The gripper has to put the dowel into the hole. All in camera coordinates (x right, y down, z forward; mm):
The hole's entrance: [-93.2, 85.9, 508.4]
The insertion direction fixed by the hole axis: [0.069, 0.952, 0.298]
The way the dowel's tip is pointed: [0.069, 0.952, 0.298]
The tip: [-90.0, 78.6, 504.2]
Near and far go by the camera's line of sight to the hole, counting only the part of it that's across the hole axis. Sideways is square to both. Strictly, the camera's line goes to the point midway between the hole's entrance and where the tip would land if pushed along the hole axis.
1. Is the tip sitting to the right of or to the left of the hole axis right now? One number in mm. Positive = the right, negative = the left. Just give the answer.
3.3
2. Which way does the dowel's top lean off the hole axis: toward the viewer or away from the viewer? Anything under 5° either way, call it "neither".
neither
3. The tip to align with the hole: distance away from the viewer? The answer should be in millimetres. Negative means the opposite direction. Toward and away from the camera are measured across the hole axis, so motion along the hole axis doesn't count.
2.6
